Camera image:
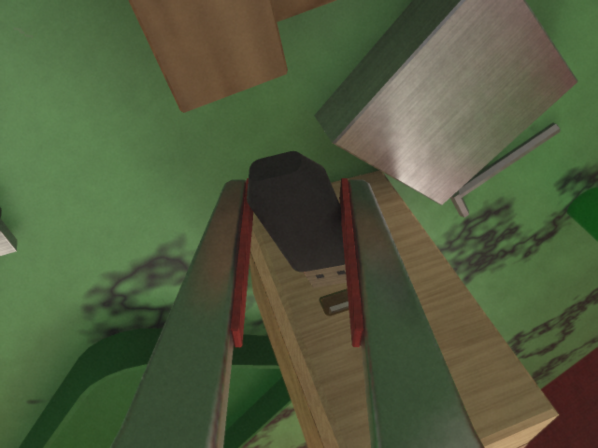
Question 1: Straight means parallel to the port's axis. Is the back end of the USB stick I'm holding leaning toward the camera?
Yes.
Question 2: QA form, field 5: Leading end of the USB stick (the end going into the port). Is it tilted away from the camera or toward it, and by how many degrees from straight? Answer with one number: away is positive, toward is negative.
10°
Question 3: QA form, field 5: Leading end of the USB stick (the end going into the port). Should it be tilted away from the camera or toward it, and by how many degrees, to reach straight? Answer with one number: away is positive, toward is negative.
-10°
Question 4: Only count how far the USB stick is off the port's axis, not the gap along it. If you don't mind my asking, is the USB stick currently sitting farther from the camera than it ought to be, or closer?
closer
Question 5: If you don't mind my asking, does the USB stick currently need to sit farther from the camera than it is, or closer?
farther
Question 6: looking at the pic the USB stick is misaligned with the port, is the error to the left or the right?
to the left
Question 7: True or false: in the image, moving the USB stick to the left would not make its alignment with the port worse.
False
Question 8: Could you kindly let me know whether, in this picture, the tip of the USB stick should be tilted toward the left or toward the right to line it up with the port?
The tip should be tilted toward the left.
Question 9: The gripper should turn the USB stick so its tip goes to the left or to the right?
So the tip goes to the left.
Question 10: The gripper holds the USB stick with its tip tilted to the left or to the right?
The tip is tilted to the right.
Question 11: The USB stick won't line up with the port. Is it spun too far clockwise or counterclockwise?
It's spun 20° too far clockwise.
